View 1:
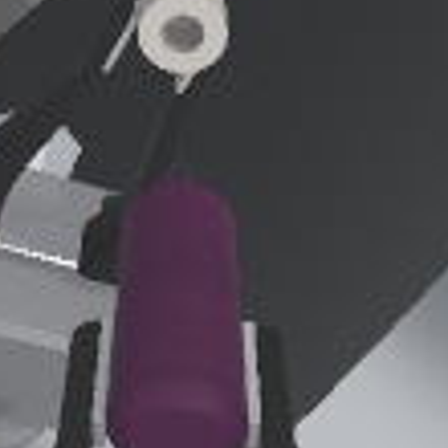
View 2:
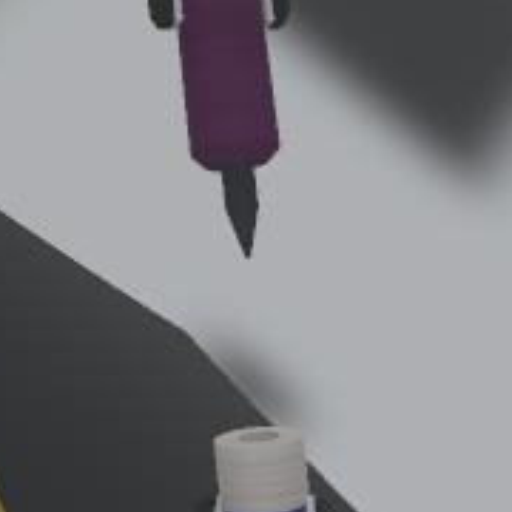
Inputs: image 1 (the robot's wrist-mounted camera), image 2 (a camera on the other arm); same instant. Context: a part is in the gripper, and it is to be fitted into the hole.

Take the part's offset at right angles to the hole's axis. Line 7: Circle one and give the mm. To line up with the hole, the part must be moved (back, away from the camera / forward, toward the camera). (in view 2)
Back, away from the camera, 4.7 mm
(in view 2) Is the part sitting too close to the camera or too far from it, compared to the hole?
Too close
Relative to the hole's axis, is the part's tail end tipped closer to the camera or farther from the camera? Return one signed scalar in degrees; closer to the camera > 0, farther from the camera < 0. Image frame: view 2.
-2
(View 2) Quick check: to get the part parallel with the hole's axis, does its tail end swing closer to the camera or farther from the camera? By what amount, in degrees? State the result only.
closer, 2°
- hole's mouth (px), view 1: (182, 34)
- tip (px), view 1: (179, 159)
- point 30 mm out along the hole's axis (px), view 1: (184, 138)
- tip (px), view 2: (248, 258)
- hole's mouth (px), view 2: (258, 436)
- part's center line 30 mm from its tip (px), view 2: (224, 61)
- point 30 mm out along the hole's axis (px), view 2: (240, 244)
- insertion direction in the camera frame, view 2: [0.09, 0.99, -0.12]
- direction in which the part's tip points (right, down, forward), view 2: [0.12, 0.98, -0.16]
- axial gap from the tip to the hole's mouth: 27.8 mm
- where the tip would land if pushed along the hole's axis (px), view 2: (266, 443)
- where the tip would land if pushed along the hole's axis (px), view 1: (178, 61)
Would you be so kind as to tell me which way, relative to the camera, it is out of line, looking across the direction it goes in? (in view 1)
Away from the camera
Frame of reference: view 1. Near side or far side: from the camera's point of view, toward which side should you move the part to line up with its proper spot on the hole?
Near side
